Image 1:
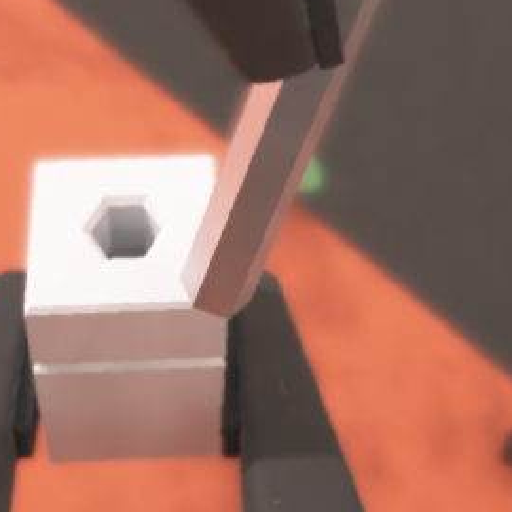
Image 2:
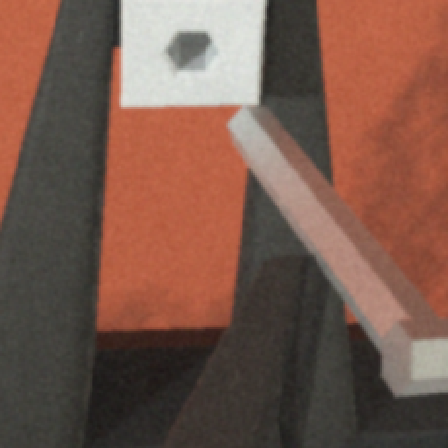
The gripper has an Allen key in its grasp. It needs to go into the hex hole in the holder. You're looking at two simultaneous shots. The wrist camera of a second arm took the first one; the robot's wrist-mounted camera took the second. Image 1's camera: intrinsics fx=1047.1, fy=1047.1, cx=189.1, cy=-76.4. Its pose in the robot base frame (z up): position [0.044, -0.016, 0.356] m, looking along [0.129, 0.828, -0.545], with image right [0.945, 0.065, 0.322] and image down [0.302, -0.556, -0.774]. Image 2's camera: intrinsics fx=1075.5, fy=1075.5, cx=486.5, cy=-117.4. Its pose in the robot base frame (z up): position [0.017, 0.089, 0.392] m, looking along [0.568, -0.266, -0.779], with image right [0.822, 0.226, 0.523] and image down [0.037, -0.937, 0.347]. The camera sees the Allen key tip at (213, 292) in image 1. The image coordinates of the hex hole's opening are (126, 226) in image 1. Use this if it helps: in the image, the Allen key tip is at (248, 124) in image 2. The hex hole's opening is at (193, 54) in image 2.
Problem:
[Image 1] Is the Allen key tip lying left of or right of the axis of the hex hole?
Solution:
Right
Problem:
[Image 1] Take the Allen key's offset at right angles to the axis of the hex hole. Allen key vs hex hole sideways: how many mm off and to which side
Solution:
6.2 mm, right
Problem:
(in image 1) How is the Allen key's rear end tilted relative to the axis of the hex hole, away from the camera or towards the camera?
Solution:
Away
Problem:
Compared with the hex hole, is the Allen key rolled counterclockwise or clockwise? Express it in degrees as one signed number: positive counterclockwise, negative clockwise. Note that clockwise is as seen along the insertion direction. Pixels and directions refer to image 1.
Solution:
-13
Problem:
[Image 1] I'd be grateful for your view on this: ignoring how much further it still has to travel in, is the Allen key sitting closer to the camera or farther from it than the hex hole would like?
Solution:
closer
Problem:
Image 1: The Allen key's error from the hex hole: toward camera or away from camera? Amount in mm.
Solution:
Toward camera, 7.0 mm.
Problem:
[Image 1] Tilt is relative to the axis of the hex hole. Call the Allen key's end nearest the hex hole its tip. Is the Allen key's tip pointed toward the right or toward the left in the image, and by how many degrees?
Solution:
Toward the left, 16°
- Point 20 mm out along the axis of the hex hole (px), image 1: (116, 33)
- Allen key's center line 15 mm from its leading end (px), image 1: (282, 122)
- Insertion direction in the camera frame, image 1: [-0.01, 0.78, 0.62]
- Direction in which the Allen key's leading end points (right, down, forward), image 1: [-0.27, 0.85, 0.44]
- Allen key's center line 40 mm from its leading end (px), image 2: (417, 345)
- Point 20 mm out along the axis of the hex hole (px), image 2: (188, 176)
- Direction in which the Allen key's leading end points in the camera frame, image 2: [-0.50, -0.23, 0.84]
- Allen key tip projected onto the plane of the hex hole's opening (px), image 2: (248, 111)
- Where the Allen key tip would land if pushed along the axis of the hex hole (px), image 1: (212, 311)
